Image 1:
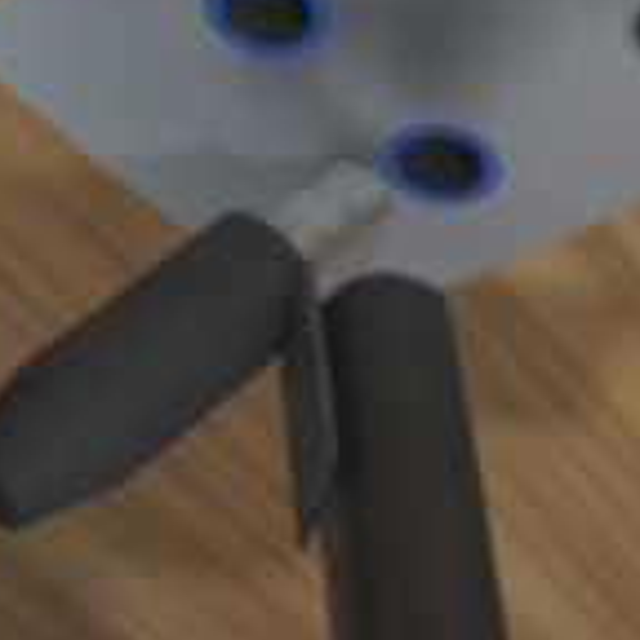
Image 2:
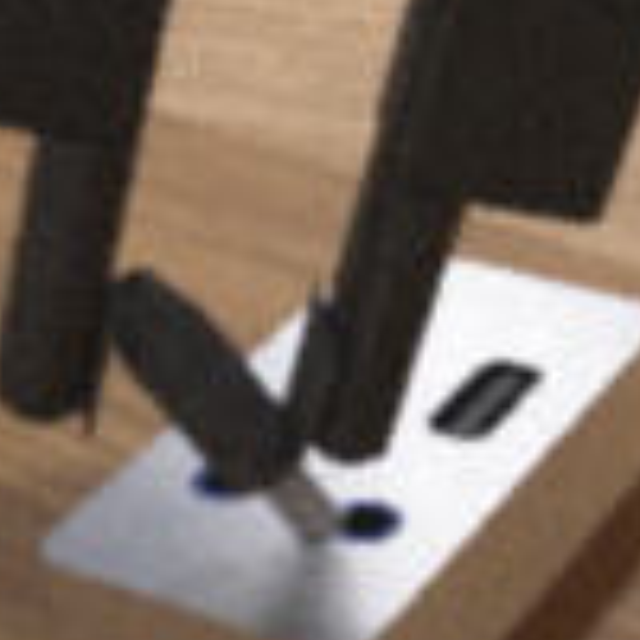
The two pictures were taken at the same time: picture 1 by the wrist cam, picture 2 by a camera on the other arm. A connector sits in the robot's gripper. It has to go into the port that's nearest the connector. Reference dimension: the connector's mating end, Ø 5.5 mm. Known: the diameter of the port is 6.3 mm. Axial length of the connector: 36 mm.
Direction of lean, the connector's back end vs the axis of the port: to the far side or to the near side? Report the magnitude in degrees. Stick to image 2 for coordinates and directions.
2 degrees to the near side
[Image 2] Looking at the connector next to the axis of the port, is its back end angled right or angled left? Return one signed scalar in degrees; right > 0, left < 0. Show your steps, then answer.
Tip at [326, 532]
30 mm back along its center line: [158, 331]
If it were straight, that would be at [310, 279]
The difference has a component of 155.8 px left
At about 10.3 px/mm, that's 155.8 / 10.3 = 15.1 mm
Its back end leans asin(15.1 / 30) = 30° that way, so its tip points right
Final answer: -30
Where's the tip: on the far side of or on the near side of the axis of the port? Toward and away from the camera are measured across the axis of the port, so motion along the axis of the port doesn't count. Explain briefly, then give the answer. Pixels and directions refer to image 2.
Image 2: tip at [326, 532], port at [365, 521]
Image 1: tip at [369, 187], port at [440, 165]
Let g be the gap along the axis, d the offset away from image 2's camera, and s the offset to the right in image 2
s ≈ -4.2 mm
In image 2 it looks -0.9 mm out along the axis: 0.82 g + 0.58 d + 0.01 s = -0.9
In image 1 it looks 2.3 mm out along the axis: 0.75 g - 0.65 d + 0.12 s = 2.3
Solving: g = 1.1 mm, d = -3.0 mm
Final answer: Near side
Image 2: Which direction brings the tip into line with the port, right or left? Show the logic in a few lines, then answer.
Tip at [326, 532], port at [365, 521]
Gap along the axis ≈ 1.1 mm
Pushed straight in, it lands at [327, 541]
Its miss has a component of 39.6 px left
Scale that way ≈ 9.46 px/mm
Offset = 39.6 / 9.46 = 4.2 mm
Final answer: Right
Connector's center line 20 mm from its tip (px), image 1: [169, 348]
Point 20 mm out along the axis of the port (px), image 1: [395, 402]
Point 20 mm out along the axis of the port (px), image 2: [357, 359]
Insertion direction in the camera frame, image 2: [0.08, 0.79, 0.61]
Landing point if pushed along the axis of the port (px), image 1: [371, 175]
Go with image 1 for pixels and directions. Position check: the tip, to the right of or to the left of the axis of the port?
Left
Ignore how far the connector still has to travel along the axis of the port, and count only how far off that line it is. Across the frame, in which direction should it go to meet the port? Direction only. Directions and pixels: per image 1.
right
